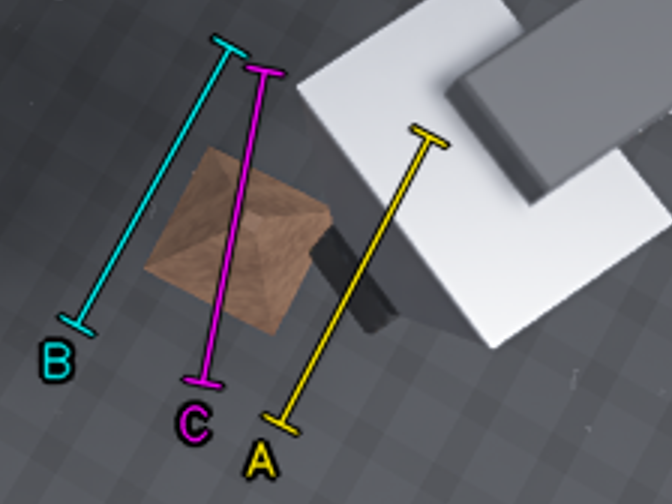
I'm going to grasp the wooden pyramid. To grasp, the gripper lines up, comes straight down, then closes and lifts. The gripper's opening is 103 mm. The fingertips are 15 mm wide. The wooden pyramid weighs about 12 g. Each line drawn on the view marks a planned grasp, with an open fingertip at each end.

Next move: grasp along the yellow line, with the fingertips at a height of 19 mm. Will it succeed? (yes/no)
no
